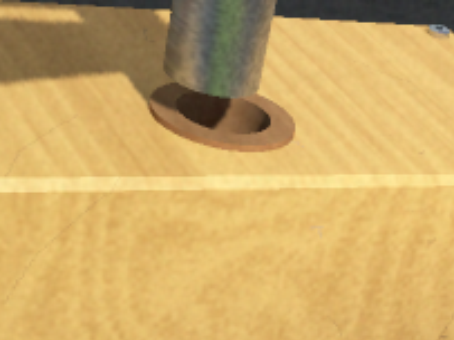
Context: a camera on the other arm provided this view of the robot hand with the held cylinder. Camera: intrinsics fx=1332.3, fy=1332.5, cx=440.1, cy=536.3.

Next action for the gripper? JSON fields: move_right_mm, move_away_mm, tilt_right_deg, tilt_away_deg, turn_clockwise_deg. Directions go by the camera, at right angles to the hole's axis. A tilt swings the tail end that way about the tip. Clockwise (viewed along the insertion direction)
{"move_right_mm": 2.5, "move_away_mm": 2.1, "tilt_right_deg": -1, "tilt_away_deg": 0, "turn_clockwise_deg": 0}
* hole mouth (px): (223, 112)
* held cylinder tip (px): (211, 76)
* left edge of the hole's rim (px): (175, 102)
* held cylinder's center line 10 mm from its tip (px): (223, 7)
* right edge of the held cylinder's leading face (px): (259, 87)
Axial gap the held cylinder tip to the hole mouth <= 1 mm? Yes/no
no
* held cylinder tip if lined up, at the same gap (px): (229, 74)
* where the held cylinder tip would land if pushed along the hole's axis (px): (206, 114)
